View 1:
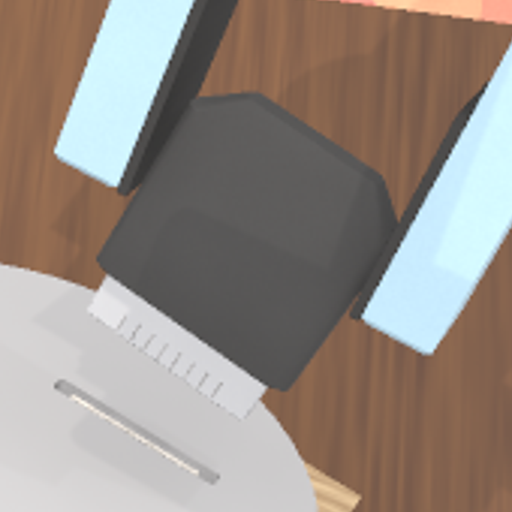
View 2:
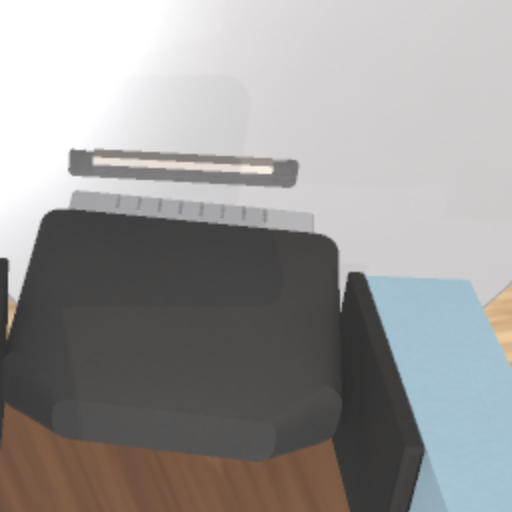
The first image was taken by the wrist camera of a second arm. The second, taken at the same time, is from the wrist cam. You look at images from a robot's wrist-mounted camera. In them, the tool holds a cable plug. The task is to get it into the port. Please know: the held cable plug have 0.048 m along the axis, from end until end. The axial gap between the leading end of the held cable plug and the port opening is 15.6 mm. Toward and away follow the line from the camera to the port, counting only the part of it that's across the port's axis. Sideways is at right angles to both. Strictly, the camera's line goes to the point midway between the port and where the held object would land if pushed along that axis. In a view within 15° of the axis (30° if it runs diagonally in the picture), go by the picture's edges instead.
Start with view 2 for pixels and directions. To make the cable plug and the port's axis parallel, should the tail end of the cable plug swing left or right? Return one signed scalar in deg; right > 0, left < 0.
5
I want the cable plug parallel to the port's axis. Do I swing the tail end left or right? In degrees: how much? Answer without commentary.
5° right
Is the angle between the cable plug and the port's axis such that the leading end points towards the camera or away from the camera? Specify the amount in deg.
4° towards
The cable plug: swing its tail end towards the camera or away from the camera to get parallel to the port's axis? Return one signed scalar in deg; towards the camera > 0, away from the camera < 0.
4
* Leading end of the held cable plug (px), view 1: (166, 362)
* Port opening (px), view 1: (136, 431)
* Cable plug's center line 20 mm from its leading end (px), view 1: (225, 273)
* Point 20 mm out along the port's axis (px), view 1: (182, 344)
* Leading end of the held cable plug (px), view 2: (190, 213)
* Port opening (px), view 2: (182, 167)
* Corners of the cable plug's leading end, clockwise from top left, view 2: (72, 188), (314, 212), (309, 237), (71, 213)
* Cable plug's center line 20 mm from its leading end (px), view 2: (180, 293)
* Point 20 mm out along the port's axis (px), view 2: (184, 231)
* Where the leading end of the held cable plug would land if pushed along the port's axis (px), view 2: (189, 164)
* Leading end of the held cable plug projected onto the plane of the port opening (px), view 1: (130, 429)
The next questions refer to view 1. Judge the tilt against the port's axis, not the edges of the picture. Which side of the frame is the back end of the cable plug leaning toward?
Right
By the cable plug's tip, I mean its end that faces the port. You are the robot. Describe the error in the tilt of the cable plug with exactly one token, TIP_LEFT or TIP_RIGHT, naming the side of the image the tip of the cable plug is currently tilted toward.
TIP_LEFT
